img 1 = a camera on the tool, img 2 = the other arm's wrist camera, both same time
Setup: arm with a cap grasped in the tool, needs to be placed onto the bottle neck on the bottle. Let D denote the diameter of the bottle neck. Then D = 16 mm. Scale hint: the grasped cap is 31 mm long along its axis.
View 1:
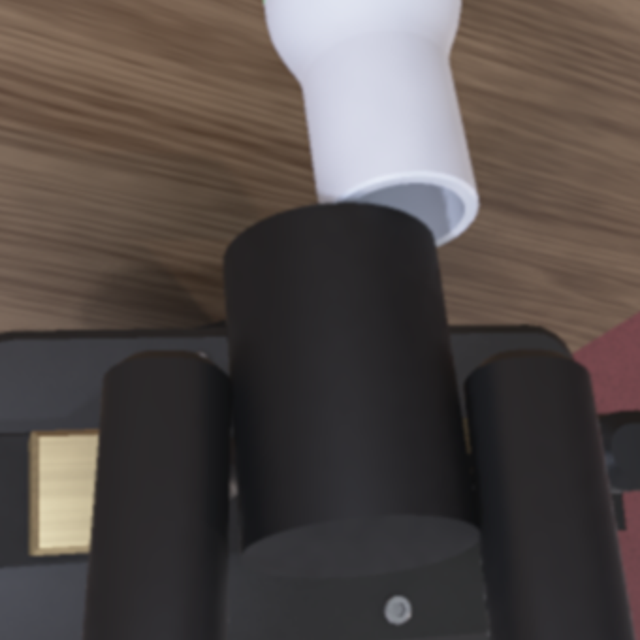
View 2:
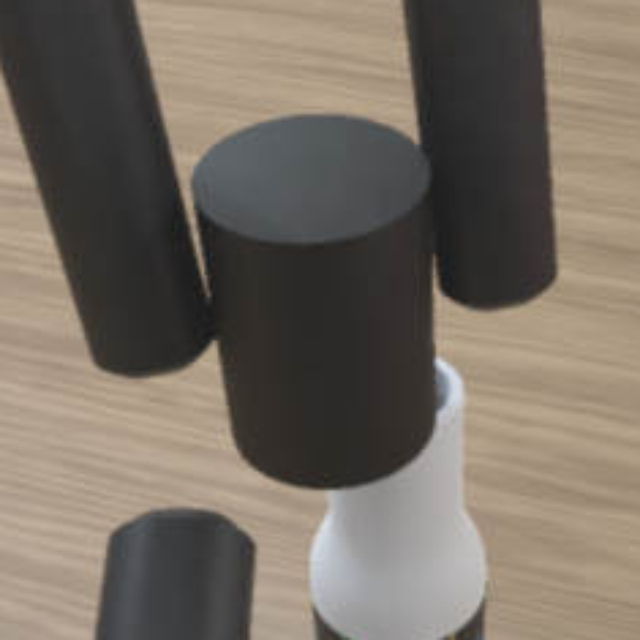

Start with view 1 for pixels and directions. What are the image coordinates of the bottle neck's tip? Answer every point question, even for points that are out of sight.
[400, 219]
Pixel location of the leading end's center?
[329, 254]
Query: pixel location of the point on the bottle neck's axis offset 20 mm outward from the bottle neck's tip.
[433, 400]
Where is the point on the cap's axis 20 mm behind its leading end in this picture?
[348, 437]
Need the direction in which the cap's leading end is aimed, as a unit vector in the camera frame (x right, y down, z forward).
[-0.09, -0.89, 0.45]
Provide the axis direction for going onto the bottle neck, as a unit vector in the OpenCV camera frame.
[-0.11, -0.87, 0.49]
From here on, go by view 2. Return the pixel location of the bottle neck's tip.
[392, 388]
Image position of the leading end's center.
[334, 419]
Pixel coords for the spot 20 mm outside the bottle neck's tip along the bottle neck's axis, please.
[387, 236]
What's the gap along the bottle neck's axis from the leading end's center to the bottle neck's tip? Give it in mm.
0.7 mm
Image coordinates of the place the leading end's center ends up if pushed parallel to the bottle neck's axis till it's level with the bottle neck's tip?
[334, 424]
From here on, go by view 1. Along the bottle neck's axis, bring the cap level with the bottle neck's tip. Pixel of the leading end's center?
[328, 249]
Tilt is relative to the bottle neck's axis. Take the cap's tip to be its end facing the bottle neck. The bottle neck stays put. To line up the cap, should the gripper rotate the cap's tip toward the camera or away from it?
Rotate the tip 2.1° away from the camera.
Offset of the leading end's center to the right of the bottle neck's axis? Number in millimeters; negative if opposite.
-7.8
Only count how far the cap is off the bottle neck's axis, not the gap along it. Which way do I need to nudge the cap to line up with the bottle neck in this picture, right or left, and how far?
Right, 7.8 mm
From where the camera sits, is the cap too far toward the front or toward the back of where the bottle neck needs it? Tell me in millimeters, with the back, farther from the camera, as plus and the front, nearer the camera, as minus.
+3.7 mm
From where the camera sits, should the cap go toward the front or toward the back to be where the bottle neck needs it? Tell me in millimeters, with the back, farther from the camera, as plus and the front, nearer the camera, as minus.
-3.7 mm
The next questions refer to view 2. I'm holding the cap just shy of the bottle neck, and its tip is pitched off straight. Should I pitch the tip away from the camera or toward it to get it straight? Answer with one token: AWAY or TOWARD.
TOWARD
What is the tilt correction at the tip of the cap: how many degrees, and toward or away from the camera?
2.5° toward the camera
